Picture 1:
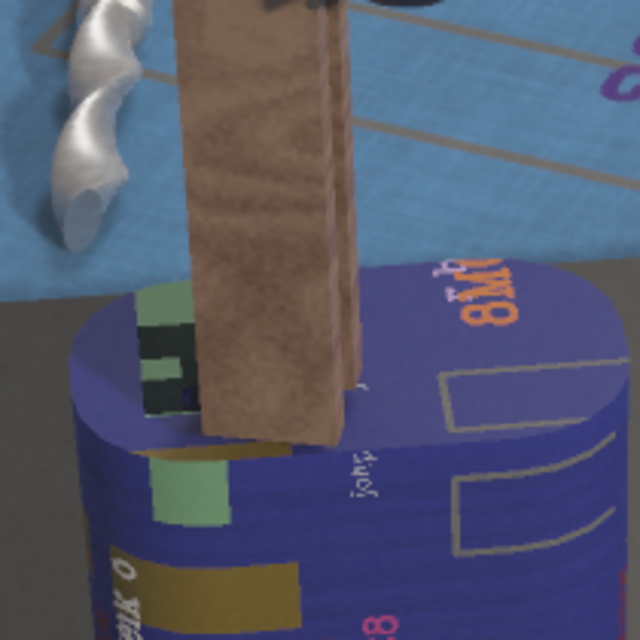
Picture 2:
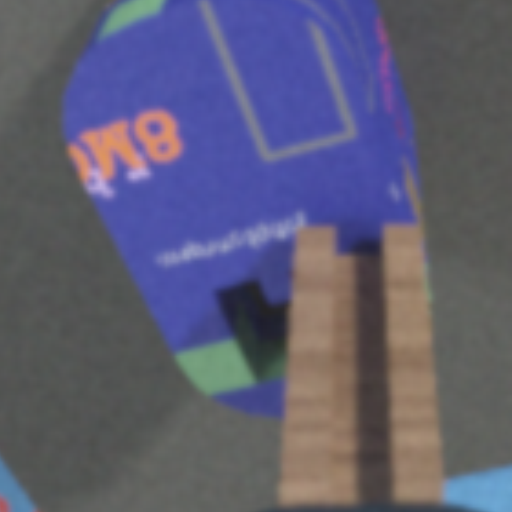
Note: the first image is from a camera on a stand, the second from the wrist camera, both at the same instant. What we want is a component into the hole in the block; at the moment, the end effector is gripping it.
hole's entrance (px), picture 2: (293, 324)
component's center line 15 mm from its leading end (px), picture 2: (361, 372)
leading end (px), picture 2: (359, 275)
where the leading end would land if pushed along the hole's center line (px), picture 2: (359, 264)
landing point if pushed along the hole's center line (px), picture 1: (284, 418)
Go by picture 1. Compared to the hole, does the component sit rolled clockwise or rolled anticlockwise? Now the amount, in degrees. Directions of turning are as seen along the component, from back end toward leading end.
15.8° clockwise
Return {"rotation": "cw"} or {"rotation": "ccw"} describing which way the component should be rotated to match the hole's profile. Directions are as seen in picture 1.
{"rotation": "ccw"}
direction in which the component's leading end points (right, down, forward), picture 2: [-0.01, -0.70, 0.71]
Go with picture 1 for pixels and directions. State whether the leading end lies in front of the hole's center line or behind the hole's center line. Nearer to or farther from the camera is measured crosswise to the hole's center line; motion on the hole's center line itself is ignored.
in front
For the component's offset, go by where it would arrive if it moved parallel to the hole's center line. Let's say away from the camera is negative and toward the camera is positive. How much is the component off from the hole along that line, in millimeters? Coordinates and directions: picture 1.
+8.8 mm
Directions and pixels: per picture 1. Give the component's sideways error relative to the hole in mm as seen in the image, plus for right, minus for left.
+5.8 mm
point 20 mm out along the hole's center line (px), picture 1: (204, 181)
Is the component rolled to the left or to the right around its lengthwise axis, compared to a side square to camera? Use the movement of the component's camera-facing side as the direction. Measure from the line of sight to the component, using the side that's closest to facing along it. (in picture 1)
left
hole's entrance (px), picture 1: (216, 364)
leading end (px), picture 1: (283, 400)
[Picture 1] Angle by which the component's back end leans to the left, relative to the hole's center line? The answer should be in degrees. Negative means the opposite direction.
0.0
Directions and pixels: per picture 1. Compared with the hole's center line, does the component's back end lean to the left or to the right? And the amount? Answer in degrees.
0.0°
